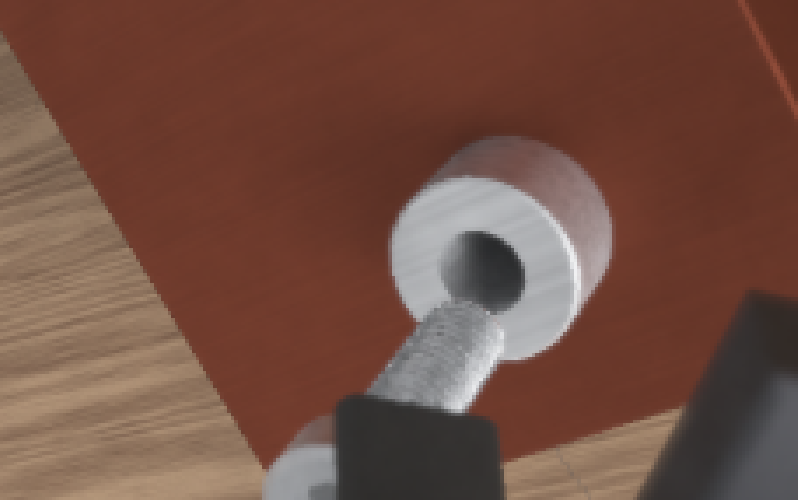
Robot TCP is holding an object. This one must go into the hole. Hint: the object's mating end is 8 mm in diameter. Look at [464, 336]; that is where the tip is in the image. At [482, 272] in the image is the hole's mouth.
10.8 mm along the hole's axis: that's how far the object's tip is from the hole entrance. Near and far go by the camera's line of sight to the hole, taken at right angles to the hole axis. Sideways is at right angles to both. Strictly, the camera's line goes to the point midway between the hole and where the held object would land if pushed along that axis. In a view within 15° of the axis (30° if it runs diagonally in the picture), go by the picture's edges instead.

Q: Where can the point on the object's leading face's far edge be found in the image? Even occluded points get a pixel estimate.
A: [443, 363]
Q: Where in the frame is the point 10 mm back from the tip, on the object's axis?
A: [428, 385]
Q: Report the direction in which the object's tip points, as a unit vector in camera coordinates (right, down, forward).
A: [0.39, -0.45, 0.80]
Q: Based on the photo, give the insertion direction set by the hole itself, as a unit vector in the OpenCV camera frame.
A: [0.43, -0.47, 0.77]
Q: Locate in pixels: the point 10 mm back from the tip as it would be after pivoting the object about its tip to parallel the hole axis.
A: [424, 387]
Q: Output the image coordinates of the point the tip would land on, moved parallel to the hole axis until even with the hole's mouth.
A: [503, 286]
